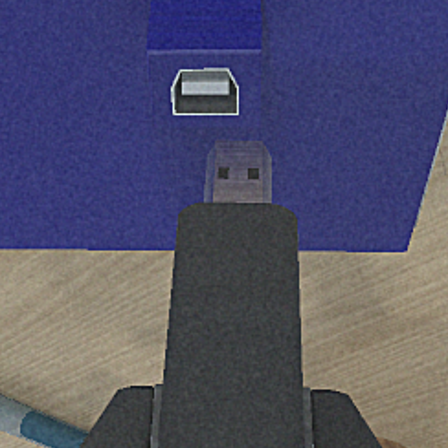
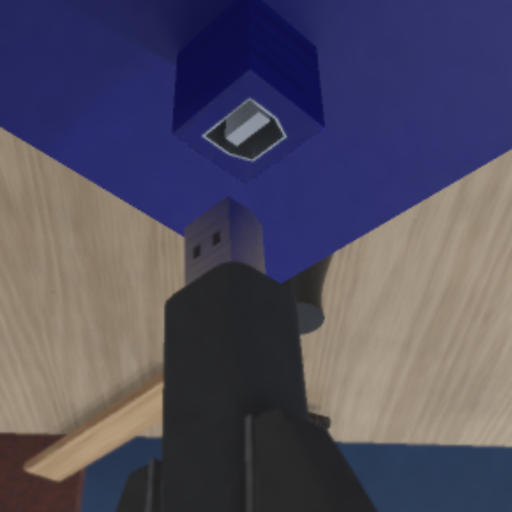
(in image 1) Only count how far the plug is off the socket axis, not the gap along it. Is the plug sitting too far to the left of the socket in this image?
No
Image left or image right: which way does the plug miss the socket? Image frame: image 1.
Image right
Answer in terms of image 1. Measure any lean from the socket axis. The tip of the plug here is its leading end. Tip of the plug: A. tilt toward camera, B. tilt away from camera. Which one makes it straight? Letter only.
A
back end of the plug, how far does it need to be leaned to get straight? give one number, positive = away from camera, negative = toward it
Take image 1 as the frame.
+1.8°
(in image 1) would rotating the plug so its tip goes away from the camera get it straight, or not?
no
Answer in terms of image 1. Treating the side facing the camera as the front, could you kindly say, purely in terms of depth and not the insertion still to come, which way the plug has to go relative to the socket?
Toward the back
